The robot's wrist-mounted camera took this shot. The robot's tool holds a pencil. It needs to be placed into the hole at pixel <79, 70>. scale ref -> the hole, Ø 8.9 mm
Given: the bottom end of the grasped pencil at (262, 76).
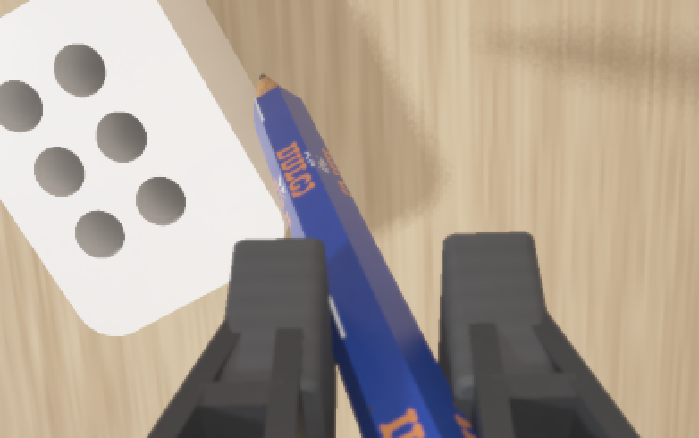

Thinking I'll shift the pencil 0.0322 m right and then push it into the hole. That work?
Not yet. That move goes the wrong way. Swing the pencil's rear end 13° left and 11° up in the image, pivoting on its leading end. Shift the pencil 0.0322 m left. Then slide it straight in.
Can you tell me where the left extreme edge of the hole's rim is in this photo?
(53, 70)
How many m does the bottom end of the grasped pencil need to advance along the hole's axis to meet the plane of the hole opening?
0.0103 m
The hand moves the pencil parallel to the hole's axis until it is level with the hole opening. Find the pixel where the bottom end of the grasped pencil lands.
(269, 70)
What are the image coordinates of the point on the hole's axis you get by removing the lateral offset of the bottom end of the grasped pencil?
(60, 76)
